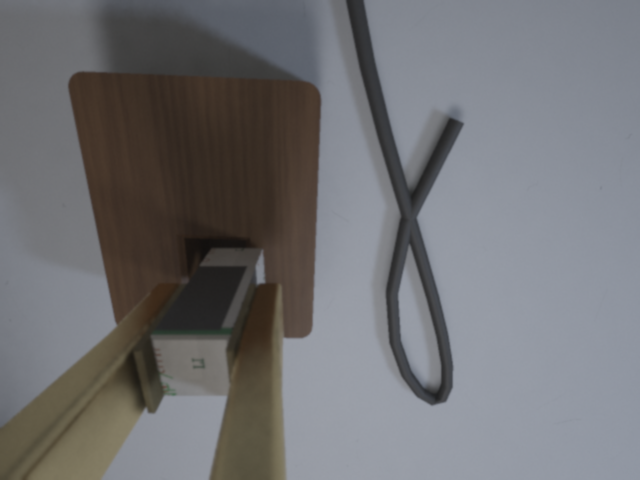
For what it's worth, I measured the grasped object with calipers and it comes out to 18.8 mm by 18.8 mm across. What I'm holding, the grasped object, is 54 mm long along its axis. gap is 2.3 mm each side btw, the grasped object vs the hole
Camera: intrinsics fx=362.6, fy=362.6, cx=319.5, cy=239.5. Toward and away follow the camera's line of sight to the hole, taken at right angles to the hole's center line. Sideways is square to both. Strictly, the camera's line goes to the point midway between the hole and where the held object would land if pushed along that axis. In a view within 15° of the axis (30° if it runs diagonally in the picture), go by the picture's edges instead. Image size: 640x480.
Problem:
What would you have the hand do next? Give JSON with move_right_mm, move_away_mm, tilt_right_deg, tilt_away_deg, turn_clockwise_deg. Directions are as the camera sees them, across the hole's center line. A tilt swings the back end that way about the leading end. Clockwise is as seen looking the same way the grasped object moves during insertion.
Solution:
{"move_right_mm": -8.2, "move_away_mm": 4.9, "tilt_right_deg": 0, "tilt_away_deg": 0, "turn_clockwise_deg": 2}
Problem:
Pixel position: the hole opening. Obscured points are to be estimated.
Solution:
(215, 269)
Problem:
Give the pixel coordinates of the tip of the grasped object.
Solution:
(239, 270)
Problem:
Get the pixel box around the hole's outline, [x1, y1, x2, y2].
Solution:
[182, 239, 247, 296]
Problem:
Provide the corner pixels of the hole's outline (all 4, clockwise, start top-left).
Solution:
(182, 239), (244, 242), (247, 296), (188, 294)
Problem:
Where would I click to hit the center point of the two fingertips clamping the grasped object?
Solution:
(221, 310)
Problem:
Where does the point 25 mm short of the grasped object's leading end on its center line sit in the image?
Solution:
(223, 305)
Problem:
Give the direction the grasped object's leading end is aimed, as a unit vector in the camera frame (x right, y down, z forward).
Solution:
[0.00, -0.37, 0.93]
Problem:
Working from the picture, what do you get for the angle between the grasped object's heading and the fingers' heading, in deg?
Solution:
0
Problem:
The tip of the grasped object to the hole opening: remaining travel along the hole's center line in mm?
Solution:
1.1 mm
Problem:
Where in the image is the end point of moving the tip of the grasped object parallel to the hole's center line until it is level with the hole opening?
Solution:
(240, 268)
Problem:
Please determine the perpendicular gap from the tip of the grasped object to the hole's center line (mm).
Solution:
9.6
